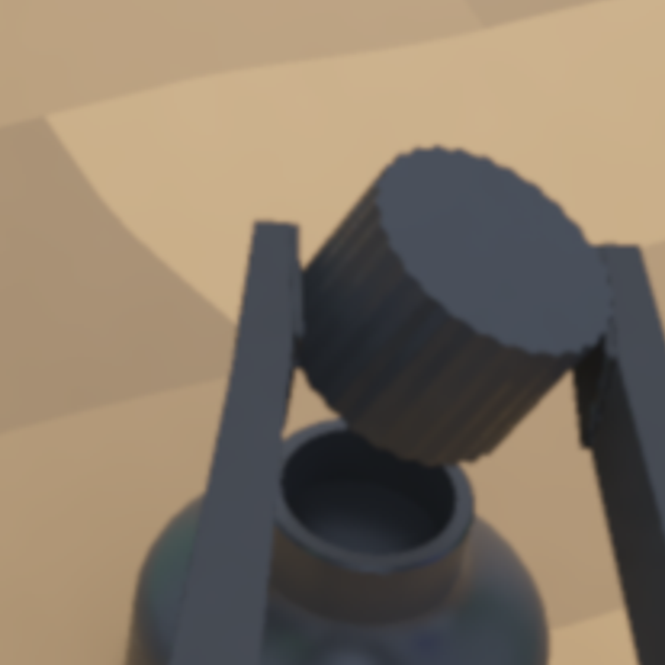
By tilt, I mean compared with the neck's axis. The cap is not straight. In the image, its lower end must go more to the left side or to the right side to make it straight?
right
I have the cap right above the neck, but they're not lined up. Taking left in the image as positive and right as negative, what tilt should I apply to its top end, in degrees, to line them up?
23°
